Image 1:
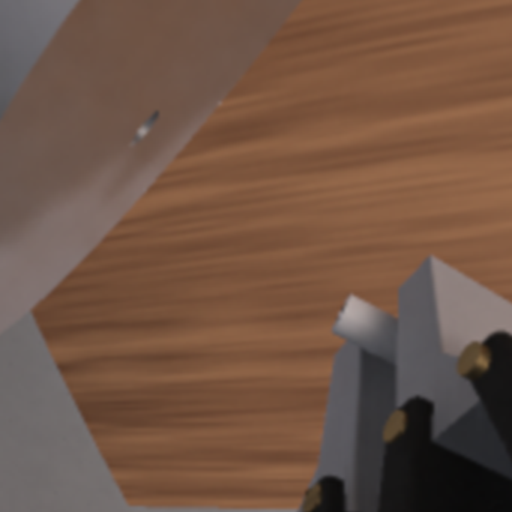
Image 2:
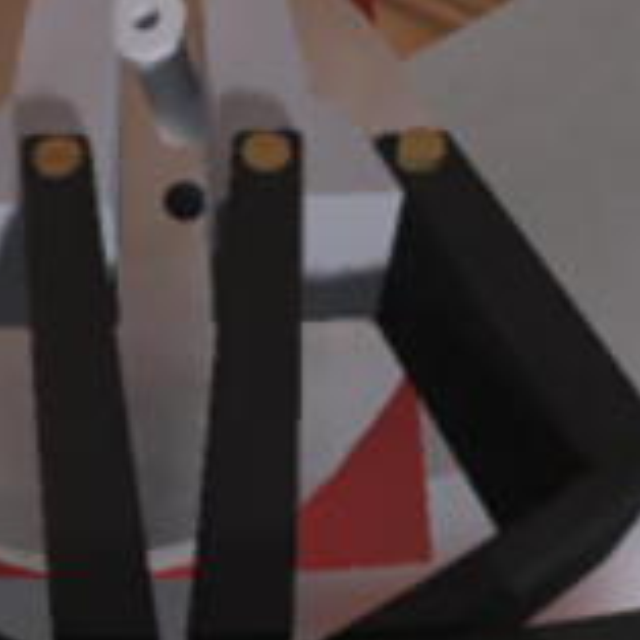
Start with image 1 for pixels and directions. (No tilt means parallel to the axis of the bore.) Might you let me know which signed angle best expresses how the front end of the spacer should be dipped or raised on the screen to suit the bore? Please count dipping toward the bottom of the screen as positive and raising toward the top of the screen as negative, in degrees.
-11°

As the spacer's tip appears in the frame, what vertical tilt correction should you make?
Tip tilted up

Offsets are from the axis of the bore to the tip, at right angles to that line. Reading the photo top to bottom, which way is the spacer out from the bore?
Toward the bottom

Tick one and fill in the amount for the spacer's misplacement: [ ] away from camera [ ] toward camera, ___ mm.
Toward camera, 6.4 mm

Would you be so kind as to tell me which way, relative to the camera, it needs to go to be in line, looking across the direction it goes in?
Away from the camera
